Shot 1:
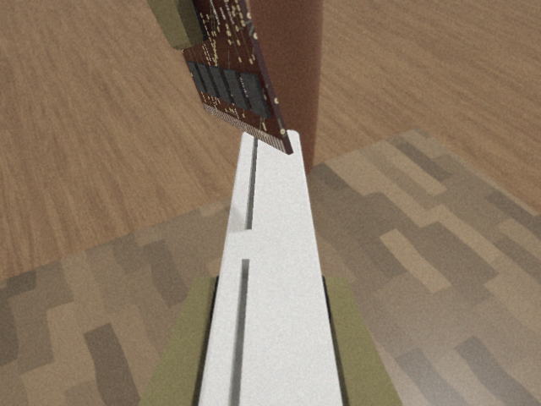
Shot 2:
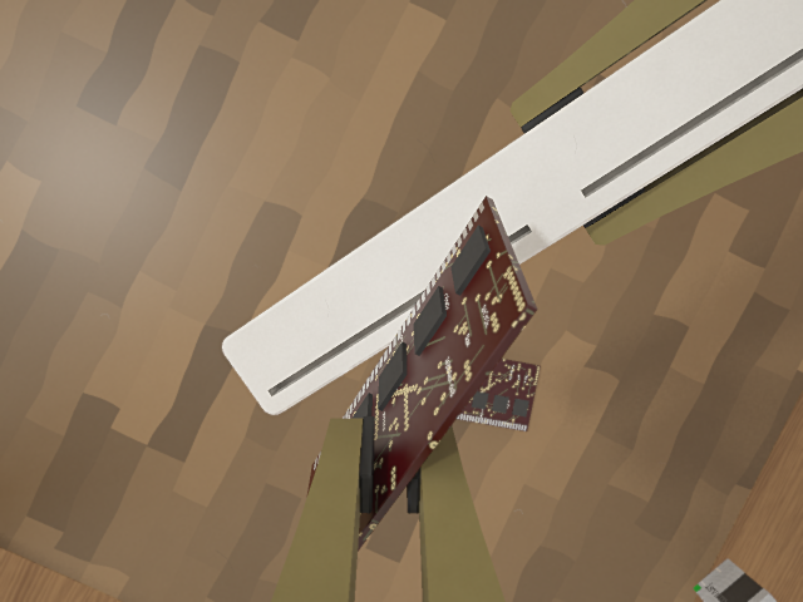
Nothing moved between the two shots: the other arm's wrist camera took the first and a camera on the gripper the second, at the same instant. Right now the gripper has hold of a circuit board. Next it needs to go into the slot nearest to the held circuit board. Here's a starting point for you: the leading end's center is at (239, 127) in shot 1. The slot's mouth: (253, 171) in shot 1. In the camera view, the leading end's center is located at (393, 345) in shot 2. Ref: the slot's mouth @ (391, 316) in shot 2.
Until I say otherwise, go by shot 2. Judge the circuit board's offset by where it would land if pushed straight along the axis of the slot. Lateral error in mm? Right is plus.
3.5 mm

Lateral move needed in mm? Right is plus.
-3.5 mm

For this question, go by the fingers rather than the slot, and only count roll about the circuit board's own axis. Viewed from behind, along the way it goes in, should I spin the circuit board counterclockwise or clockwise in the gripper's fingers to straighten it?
counterclockwise

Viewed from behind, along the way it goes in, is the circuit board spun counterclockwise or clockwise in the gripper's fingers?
clockwise

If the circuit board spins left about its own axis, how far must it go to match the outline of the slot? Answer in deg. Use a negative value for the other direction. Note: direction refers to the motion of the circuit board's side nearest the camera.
-25

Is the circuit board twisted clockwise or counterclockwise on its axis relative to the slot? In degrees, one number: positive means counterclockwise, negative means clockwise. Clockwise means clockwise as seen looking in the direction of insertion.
25

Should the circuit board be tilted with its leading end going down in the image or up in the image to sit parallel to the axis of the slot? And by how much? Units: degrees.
down, 14 degrees

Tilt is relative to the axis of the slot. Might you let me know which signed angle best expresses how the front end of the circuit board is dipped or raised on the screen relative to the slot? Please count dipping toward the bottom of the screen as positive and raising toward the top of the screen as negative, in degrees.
-14°

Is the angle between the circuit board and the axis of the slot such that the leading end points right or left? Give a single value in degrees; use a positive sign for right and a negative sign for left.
-10

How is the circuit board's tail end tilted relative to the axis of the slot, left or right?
right
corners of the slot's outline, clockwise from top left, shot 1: (253, 134), (258, 134), (252, 227), (244, 227)
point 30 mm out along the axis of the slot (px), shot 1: (251, 83)
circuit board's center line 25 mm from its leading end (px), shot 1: (211, 51)
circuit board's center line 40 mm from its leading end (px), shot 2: (392, 472)
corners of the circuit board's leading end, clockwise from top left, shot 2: (481, 202), (488, 206), (321, 462), (315, 459)
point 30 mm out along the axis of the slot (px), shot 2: (362, 352)
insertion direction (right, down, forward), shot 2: [0.18, -0.22, 0.96]
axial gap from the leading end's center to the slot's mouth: 16.2 mm
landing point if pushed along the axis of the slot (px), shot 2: (405, 326)
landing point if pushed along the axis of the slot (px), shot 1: (241, 172)
